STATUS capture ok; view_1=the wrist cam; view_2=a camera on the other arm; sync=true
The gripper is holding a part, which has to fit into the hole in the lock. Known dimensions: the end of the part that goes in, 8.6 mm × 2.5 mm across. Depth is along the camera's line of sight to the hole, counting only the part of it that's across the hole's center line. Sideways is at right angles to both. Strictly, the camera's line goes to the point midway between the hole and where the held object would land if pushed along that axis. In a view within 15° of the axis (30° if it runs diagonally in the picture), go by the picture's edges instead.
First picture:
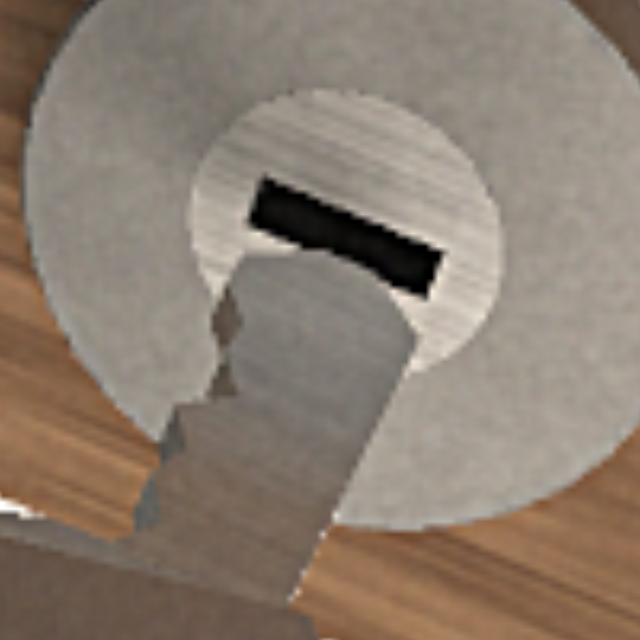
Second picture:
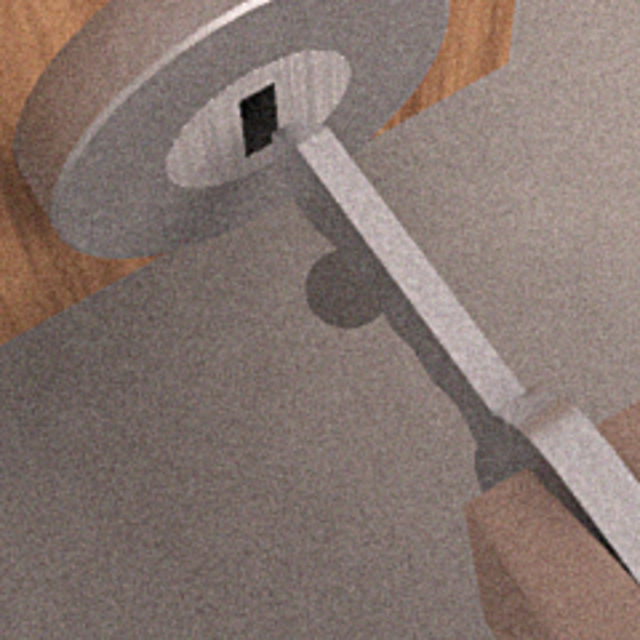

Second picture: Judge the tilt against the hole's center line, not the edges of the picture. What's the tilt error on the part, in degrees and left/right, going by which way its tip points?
3° left
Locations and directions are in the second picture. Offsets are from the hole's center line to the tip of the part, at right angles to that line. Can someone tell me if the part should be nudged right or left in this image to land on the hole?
It should be nudged left.
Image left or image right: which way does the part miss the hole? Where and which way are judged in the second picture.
Image right
